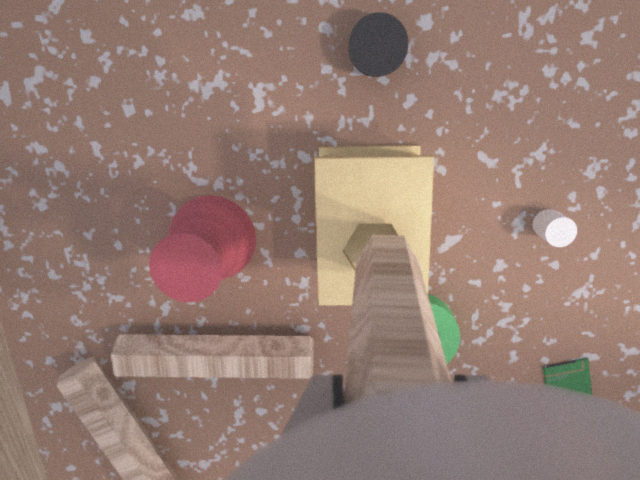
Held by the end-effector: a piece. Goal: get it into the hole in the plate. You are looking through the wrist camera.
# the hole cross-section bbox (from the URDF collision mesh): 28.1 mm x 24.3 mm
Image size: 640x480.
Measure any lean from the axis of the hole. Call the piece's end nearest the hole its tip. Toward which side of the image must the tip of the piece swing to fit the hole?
Left
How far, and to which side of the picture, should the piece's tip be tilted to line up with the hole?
3° to the left
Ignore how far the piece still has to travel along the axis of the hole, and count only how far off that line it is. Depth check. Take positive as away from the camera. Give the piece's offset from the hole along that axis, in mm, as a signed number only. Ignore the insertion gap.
+1
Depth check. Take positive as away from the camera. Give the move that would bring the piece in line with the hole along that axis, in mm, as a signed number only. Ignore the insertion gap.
-1
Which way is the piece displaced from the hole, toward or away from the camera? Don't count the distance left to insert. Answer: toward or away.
away
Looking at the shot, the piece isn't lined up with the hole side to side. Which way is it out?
Right
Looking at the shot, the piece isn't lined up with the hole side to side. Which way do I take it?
Left
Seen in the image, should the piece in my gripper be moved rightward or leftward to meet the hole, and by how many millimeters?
Leftward, 4 mm
